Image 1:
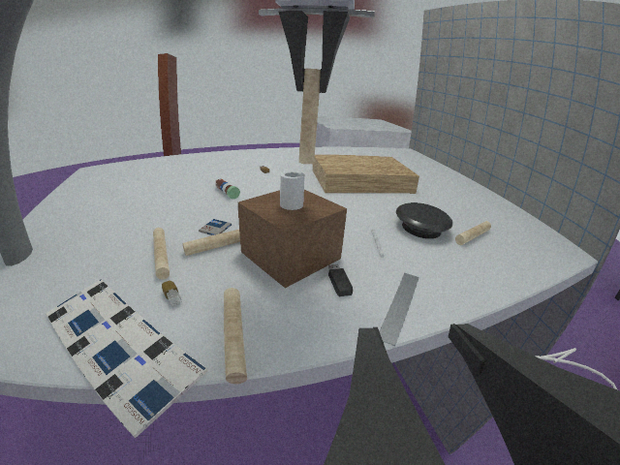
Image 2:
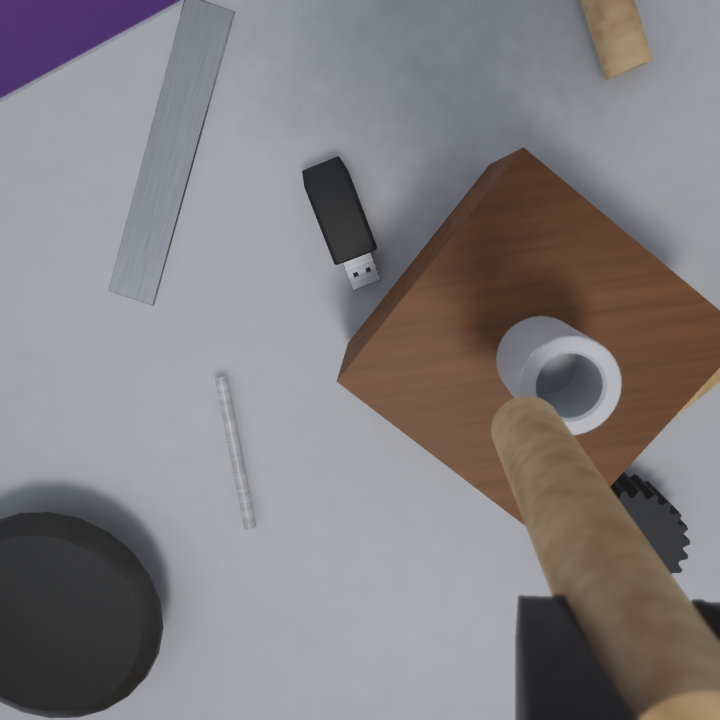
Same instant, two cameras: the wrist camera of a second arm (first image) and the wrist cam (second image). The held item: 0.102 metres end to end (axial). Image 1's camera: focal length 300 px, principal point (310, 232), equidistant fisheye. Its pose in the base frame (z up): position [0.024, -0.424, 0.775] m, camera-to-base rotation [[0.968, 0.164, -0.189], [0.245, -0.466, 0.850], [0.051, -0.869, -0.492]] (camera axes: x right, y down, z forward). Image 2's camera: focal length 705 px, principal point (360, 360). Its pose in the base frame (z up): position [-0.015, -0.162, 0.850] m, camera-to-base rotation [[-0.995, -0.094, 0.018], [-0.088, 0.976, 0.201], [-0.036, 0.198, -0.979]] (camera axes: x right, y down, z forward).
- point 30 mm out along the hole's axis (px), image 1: (293, 147)
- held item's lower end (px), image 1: (306, 162)
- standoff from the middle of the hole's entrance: 12.8 mm
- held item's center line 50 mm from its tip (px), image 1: (309, 117)
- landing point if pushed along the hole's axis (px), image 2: (516, 414)
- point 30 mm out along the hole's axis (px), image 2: (605, 419)

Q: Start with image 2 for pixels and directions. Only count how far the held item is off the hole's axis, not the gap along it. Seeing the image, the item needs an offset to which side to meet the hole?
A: The right

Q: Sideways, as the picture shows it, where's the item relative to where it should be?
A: Too far left
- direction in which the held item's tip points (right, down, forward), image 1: [-0.07, 0.89, 0.45]
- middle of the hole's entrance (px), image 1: (292, 174)
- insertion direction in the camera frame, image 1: [-0.05, 0.87, 0.49]
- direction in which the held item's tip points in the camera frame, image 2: [0.05, -0.24, 0.97]
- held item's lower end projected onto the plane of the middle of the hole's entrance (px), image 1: (305, 173)

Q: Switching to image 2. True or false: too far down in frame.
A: True

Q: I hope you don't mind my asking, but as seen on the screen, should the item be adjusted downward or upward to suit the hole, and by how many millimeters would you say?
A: Upward, 7.7 mm
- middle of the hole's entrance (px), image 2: (569, 386)

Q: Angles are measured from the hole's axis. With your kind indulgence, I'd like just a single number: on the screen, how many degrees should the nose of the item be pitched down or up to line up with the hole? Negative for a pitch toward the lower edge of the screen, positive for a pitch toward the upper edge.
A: -2.7°

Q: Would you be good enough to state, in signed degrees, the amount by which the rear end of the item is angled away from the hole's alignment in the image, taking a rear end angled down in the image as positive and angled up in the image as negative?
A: +2.7°

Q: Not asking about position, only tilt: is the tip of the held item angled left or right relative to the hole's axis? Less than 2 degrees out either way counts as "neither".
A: neither
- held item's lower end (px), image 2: (525, 429)

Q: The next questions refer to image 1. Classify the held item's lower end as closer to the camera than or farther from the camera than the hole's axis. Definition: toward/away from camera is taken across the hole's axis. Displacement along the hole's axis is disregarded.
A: farther
